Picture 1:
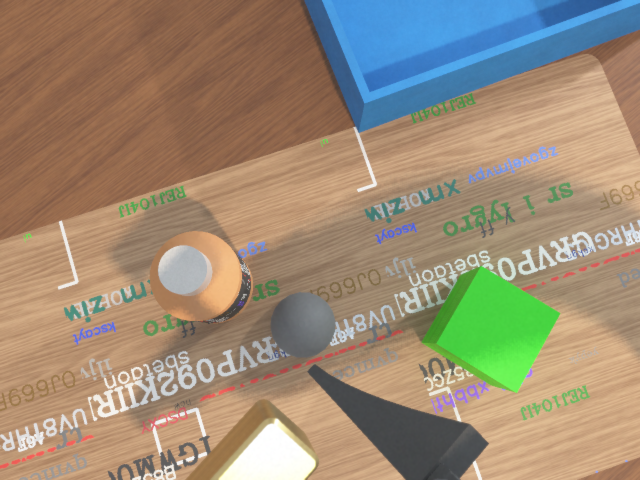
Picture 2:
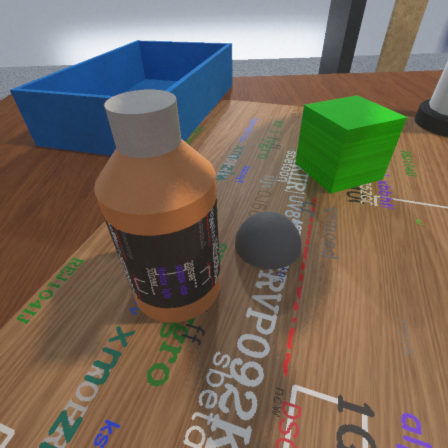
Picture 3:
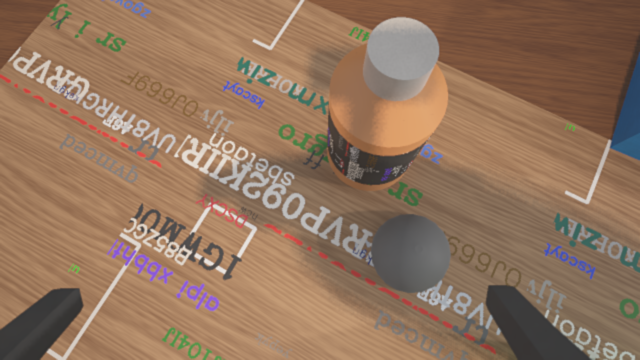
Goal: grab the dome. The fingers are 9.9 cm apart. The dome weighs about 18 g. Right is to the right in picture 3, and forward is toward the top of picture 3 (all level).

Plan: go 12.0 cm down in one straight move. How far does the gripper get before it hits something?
All the way
